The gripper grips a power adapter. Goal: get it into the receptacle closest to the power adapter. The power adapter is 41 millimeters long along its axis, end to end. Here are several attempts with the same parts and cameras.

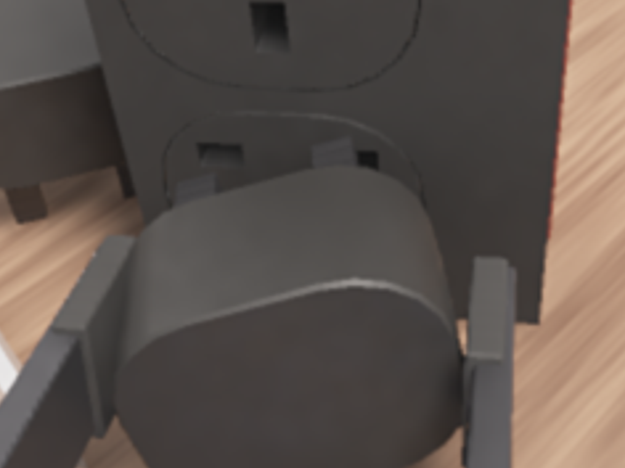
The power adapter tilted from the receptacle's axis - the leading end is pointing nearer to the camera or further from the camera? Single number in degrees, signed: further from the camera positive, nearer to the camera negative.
10
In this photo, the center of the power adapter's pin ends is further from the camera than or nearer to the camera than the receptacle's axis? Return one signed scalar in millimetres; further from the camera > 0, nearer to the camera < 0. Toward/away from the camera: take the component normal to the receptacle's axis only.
-2.0
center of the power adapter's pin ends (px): (285, 212)
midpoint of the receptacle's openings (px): (293, 200)
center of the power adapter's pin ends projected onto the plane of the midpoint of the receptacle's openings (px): (290, 190)
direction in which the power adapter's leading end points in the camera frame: [-0.10, -0.56, 0.82]

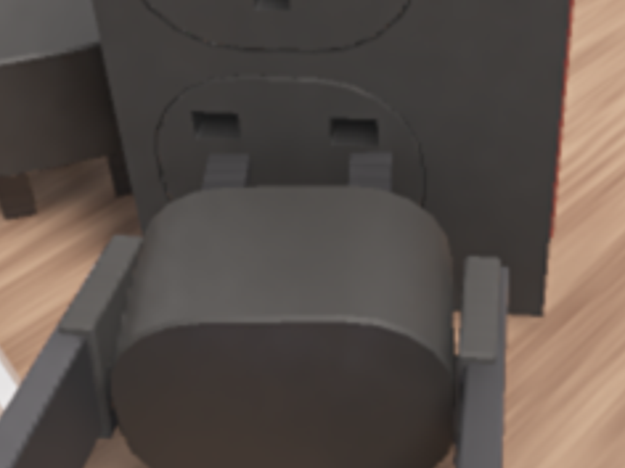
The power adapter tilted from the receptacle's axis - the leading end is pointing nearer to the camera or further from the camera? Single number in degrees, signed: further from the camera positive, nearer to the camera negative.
0
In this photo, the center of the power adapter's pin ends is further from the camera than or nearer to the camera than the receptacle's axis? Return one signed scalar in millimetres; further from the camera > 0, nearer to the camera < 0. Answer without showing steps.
2.6
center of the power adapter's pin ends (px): (305, 206)
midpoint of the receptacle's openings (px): (289, 176)
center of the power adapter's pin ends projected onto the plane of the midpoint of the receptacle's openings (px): (309, 193)
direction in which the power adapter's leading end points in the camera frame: [0.02, -0.62, 0.78]

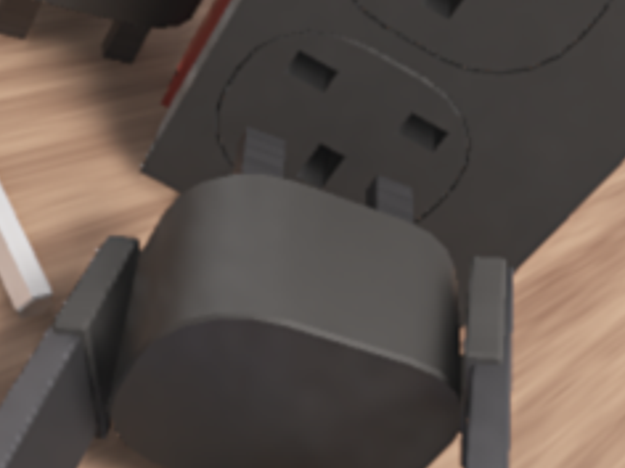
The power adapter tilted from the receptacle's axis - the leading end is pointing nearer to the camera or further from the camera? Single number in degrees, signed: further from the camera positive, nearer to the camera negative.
-3
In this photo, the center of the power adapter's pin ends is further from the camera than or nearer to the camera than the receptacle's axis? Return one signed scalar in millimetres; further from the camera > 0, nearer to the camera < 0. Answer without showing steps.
-0.2
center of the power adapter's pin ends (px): (300, 202)
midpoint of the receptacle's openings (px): (340, 139)
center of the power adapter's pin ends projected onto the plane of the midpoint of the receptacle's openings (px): (319, 132)
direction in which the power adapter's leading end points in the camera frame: [-0.01, -0.67, 0.75]

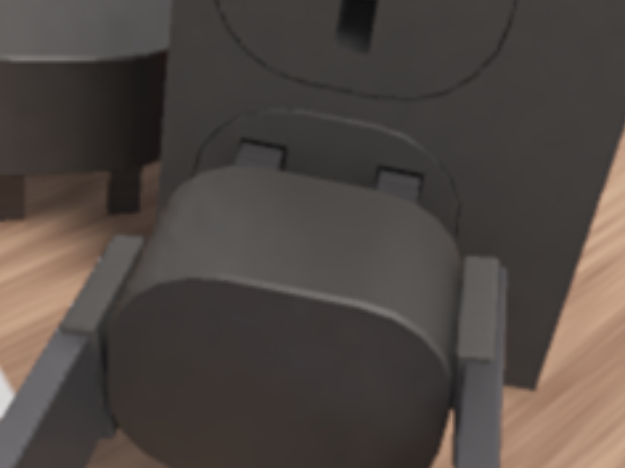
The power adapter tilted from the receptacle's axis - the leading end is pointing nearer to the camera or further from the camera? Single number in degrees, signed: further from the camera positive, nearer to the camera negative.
0
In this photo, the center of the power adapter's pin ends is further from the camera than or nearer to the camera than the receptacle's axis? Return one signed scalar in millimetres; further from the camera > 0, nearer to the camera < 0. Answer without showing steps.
-0.3
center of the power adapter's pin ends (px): (322, 216)
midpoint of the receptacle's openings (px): (322, 216)
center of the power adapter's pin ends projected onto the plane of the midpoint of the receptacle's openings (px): (322, 215)
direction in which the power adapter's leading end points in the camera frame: [0.11, -0.52, 0.85]

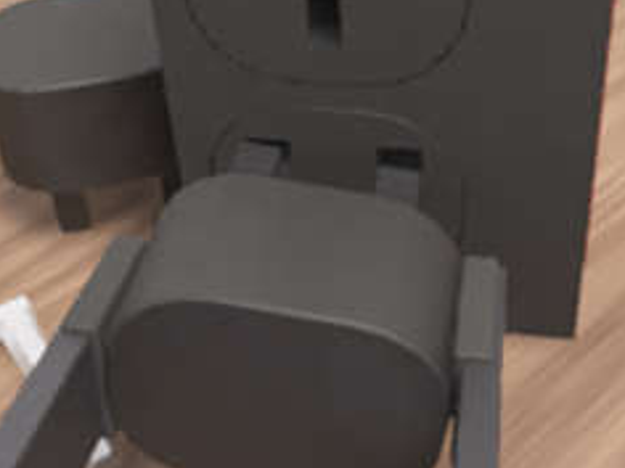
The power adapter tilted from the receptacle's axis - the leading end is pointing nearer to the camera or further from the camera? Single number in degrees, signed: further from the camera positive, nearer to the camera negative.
1
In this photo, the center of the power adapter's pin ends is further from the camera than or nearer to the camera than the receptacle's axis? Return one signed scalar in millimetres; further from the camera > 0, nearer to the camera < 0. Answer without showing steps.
-5.1
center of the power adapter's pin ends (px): (324, 210)
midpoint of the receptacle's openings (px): (336, 200)
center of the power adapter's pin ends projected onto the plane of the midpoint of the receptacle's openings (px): (334, 176)
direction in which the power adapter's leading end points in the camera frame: [0.12, -0.59, 0.80]

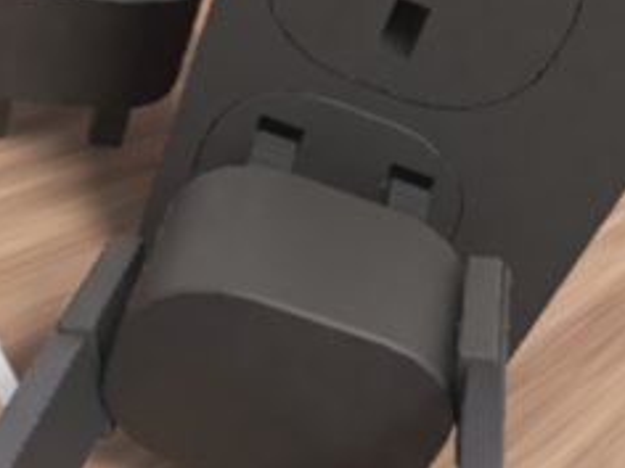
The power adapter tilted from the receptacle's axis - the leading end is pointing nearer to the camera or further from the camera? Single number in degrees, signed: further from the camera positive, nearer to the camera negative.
0
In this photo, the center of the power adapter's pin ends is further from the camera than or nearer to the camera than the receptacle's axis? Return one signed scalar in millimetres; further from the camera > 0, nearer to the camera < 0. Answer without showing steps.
0.1
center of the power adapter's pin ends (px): (322, 210)
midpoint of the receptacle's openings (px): (324, 200)
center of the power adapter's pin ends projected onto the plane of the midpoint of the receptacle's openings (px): (324, 200)
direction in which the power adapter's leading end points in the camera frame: [0.11, -0.59, 0.80]

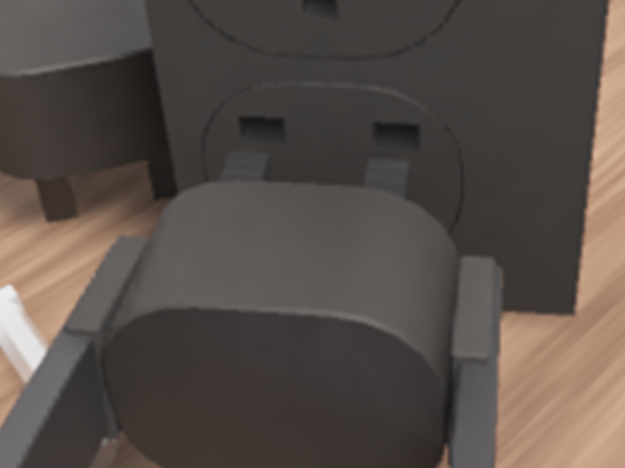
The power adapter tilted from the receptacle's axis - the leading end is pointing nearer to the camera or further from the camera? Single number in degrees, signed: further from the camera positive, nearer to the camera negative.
0
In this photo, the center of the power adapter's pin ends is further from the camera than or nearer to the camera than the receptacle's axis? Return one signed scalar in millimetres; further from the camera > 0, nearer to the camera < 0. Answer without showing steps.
0.0
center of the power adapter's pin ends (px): (324, 210)
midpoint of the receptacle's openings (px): (331, 178)
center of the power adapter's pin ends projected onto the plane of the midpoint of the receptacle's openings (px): (331, 178)
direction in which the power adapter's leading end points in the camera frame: [0.12, -0.59, 0.80]

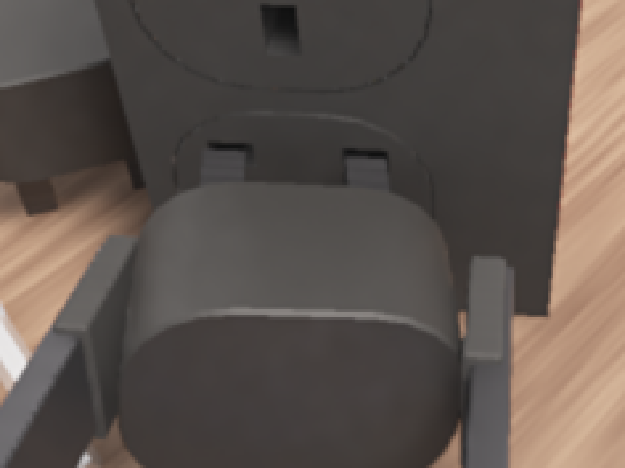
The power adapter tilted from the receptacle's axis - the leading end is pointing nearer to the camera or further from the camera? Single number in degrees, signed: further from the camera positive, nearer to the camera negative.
9
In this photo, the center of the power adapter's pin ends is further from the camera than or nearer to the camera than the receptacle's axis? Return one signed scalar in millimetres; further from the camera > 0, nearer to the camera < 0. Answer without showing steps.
-3.4
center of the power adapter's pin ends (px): (289, 207)
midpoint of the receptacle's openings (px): (303, 197)
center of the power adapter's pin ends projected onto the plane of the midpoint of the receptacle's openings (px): (295, 181)
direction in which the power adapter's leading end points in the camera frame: [-0.08, -0.61, 0.79]
